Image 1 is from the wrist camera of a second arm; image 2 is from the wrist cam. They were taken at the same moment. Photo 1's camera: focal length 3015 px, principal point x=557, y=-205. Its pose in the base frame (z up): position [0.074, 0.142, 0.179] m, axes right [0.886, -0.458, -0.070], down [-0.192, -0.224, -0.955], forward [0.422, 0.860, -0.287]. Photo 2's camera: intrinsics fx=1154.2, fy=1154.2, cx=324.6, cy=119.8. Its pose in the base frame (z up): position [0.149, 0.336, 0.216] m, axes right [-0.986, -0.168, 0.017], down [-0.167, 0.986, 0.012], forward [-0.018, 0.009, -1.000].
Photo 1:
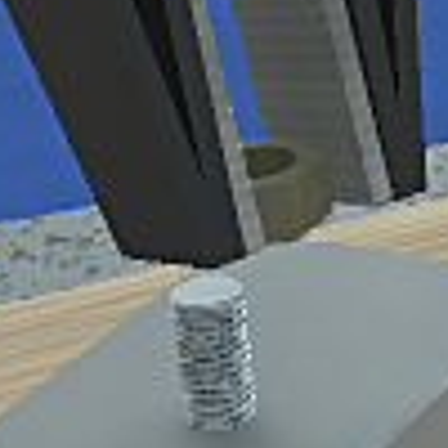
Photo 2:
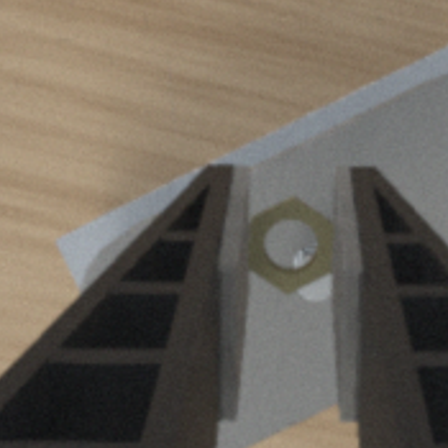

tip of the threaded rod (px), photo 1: x=205, y=290
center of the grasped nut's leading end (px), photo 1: x=264, y=221
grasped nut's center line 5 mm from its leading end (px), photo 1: x=257, y=163
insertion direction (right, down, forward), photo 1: [0.07, 0.96, 0.29]
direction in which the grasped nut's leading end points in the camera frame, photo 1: [0.08, 0.95, 0.29]
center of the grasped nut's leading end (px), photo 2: x=290, y=241
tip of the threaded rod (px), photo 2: x=316, y=277
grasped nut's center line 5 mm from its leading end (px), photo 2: x=290, y=246
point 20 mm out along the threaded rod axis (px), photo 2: x=318, y=305
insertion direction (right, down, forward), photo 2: [-0.02, -0.01, 1.00]
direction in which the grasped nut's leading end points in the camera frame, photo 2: [-0.03, -0.01, 1.00]
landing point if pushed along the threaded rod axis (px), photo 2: x=291, y=235
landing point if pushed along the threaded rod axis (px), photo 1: x=272, y=298
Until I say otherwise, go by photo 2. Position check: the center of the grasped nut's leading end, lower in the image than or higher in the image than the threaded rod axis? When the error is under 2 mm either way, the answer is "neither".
higher
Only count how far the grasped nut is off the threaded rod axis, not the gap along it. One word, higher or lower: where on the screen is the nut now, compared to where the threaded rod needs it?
higher
